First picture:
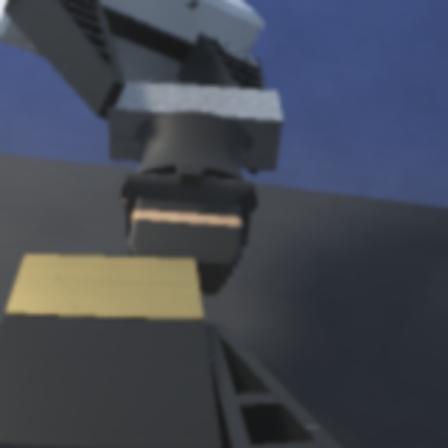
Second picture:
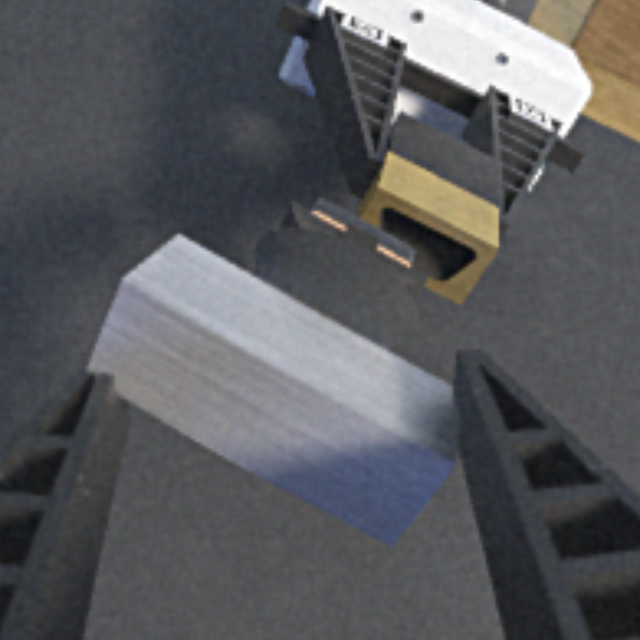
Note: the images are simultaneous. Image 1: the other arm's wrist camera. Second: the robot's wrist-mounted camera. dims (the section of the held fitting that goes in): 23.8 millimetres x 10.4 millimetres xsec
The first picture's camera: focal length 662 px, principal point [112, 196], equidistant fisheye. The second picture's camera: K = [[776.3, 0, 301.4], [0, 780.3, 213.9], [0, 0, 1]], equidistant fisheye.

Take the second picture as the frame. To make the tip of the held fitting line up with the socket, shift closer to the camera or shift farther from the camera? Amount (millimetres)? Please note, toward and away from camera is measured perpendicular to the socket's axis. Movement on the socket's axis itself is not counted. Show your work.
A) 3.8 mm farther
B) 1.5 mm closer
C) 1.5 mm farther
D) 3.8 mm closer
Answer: The second picture: tip at [359, 239], socket at [421, 248]
The first picture: tip at [182, 277], socket at [109, 298]
Let g be the gap along the axis, d the offset away from the second picture's camera, and s the offset to the right in the second picture
s ≈ -14.1 mm
In the second picture it looks 0.3 mm out along the axis: 0.51 g + 0.86 d + 0.07 s = 0.3
In the first picture it looks 5.5 mm out along the axis: 0.52 g - 0.84 d + 0.17 s = 5.5
Solving: g = 9.0 mm, d = -3.8 mm
=> A
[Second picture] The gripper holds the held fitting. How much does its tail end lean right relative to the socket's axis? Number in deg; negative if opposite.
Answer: -3
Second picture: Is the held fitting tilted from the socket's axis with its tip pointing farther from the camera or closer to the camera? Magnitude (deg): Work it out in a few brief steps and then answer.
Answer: Tip at [359, 239]
50 mm back along its center line: [310, 331]
If it were straight, that would be at [314, 386]
The difference has a component of 47.8 px closer to the camera
At about 4.65 px/mm, that's 47.8 / 4.65 = 10.3 mm
Its tail end leans asin(10.3 / 50) = 12° that way, so its tip points farther from the camera
=> farther, 12°
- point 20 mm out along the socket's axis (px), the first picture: [113, 251]
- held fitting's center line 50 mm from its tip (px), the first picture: [192, 157]
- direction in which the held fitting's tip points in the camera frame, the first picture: [-0.14, 0.54, -0.83]
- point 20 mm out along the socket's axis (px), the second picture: [413, 295]
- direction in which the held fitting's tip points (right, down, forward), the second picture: [0.23, -0.27, 0.94]
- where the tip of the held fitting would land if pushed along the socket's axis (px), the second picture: [365, 220]
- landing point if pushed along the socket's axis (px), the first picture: [185, 300]
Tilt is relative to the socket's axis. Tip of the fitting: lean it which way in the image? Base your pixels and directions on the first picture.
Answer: Right
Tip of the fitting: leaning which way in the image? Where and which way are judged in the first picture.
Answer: Left
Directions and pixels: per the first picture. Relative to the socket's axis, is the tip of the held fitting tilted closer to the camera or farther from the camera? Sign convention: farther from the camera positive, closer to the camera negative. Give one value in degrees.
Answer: 10
